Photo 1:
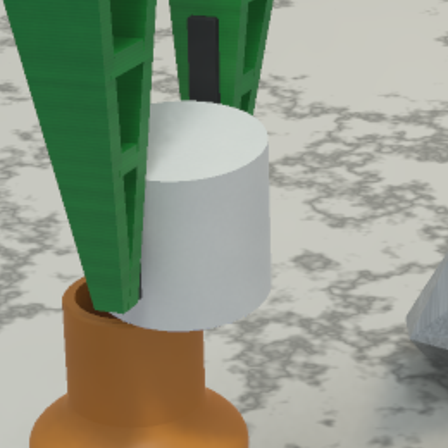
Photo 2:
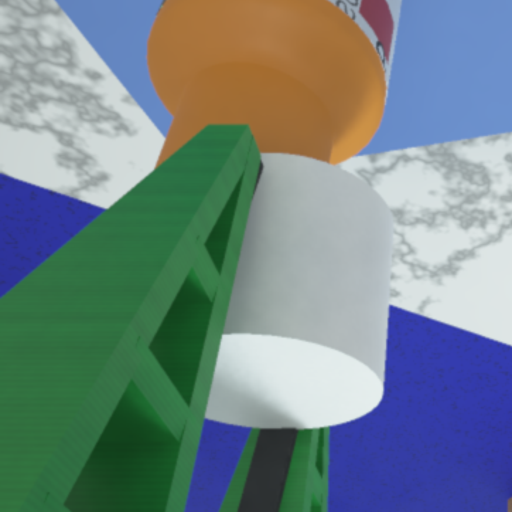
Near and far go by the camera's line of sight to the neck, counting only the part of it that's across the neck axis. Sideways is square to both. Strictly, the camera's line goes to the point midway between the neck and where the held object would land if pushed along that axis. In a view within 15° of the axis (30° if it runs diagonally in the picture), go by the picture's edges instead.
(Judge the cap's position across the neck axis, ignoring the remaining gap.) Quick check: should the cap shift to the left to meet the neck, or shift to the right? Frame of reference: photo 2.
It should shift to the left.
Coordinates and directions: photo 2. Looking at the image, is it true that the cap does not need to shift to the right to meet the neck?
Yes
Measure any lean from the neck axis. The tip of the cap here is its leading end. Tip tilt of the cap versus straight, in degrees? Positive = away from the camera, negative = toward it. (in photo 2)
-4°
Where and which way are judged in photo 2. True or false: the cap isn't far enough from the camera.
True
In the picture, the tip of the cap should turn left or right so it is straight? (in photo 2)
right
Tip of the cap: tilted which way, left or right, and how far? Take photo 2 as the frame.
4° to the left
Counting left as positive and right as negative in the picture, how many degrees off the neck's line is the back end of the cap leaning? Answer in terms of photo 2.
-4°
